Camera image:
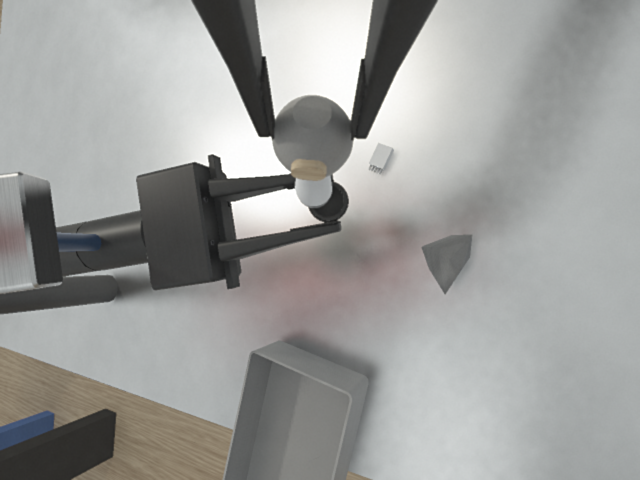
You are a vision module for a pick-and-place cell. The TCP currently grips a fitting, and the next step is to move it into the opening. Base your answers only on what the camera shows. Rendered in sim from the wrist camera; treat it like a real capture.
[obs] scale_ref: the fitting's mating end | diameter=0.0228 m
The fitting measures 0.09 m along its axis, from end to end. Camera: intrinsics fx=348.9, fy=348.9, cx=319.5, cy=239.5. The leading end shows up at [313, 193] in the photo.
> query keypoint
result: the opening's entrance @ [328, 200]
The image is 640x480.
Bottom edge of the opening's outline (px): [328, 216]
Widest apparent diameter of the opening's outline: 32 px
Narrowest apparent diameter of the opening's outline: 32 px
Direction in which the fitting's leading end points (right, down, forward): [-0.01, 0.30, 0.96]
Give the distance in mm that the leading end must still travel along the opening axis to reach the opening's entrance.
Hard to tell from nearly end-on: probably 0 to 11 mm. A look from the side would settle it.
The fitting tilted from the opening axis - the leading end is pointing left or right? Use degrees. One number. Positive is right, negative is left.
-1.3
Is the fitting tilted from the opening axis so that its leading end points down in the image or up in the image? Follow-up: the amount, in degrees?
19.0° down
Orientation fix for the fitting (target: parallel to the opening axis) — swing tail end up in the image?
No
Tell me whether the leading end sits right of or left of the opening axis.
Left
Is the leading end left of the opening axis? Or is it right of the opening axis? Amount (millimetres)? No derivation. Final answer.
10 mm left
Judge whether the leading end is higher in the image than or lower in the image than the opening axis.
Higher
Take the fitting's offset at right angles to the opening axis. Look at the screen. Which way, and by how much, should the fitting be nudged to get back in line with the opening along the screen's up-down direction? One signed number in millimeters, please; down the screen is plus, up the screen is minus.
+4 mm
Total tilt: 19.0°
